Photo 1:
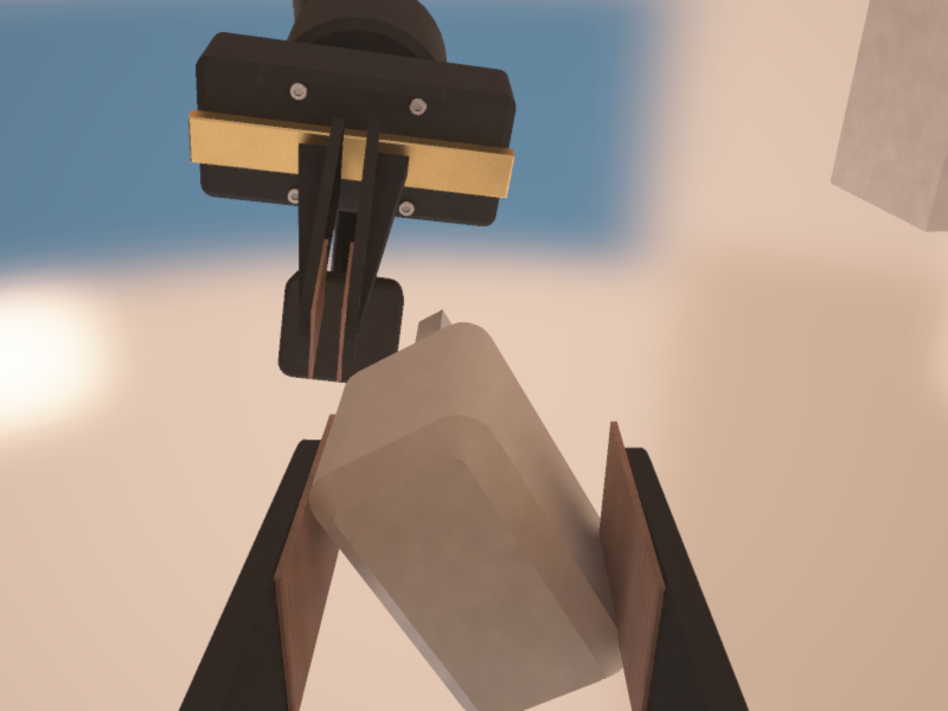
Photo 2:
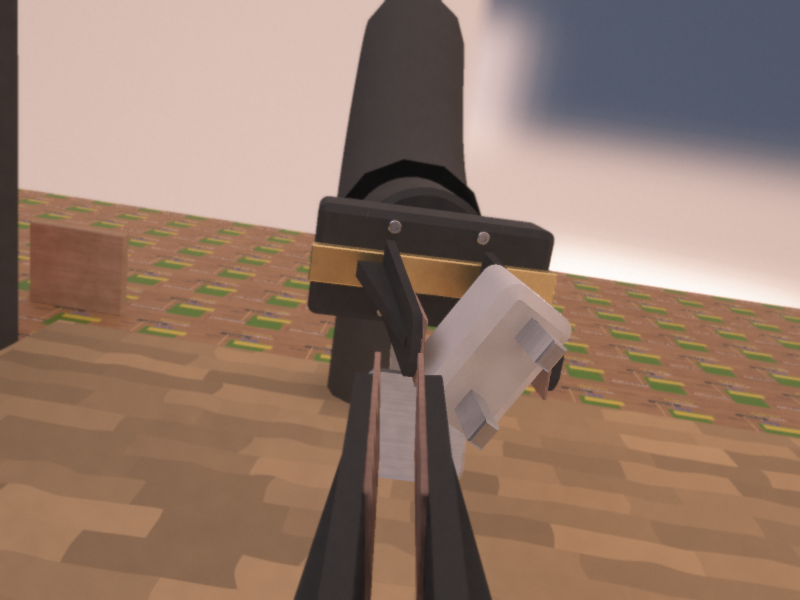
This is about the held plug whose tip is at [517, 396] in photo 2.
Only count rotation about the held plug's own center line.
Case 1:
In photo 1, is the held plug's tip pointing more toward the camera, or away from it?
away
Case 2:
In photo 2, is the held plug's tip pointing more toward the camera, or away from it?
toward
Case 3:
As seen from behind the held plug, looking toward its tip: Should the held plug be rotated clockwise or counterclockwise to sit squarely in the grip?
clockwise
